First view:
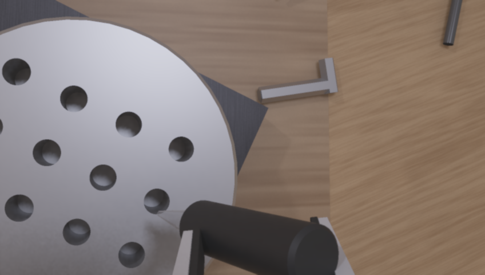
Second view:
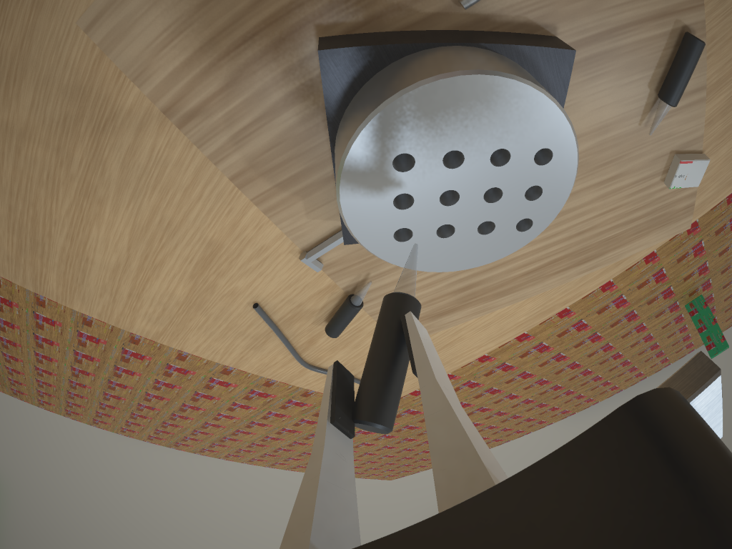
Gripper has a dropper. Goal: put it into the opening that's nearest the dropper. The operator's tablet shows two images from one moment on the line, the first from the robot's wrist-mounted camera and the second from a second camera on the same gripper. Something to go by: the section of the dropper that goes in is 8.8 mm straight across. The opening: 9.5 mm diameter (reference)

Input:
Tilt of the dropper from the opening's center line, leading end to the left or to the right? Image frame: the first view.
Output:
left

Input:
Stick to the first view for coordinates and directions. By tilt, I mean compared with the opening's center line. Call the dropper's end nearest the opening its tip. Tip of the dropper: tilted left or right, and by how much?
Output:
Left by 21.1°

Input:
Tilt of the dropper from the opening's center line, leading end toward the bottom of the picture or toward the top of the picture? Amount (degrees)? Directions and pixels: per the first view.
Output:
up, 1.4°

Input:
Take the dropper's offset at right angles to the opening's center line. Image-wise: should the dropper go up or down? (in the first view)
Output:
Up

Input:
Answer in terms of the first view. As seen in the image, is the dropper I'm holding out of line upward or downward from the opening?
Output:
downward
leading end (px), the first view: [159, 213]
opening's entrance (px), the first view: [156, 201]
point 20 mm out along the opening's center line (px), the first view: [161, 207]
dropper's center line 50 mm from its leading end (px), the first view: [252, 240]
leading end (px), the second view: [416, 244]
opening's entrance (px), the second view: [403, 201]
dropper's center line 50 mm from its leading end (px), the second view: [387, 364]
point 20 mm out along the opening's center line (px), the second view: [410, 232]
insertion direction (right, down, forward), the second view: [-0.08, -0.77, 0.64]
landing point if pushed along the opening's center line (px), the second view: [405, 199]
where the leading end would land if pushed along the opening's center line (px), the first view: [153, 204]

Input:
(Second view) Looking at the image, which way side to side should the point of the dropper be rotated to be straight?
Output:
Left
